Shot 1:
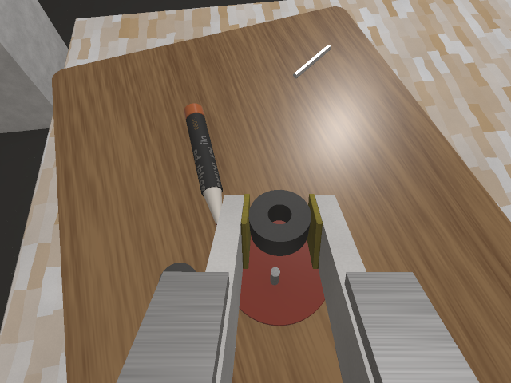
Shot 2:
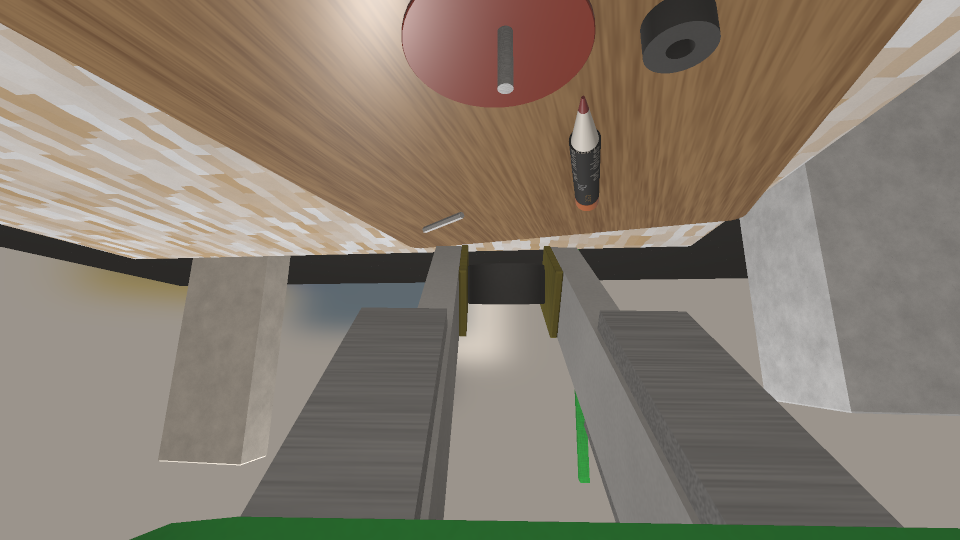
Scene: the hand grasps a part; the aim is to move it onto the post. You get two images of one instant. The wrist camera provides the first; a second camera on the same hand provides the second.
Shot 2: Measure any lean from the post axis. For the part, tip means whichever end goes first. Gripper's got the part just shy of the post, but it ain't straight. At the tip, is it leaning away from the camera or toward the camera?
Toward
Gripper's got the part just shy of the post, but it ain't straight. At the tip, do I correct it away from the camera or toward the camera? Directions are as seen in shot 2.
Away
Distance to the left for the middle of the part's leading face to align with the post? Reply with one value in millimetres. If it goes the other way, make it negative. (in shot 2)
-0.2
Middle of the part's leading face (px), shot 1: (279, 229)
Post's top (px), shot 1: (275, 271)
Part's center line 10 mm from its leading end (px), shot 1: (279, 218)
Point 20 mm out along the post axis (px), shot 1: (276, 263)
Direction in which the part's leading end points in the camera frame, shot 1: [0.03, 0.61, 0.79]
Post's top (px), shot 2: (505, 88)
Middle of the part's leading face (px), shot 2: (505, 265)
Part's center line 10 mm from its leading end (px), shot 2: (506, 293)
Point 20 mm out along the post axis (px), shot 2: (505, 134)
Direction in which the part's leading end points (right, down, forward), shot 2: [0.00, -1.00, 0.06]
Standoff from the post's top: 70.6 mm
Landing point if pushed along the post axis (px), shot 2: (505, 92)
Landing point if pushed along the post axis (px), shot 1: (275, 268)
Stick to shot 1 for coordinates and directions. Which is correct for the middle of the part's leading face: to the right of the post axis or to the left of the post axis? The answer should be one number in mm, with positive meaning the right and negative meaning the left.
0.0
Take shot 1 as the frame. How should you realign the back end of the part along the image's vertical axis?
Tilt it down
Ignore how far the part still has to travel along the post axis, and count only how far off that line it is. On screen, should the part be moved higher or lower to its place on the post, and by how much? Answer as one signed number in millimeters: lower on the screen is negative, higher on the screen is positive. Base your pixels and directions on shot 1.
-2.0 mm
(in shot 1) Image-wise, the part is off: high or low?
High
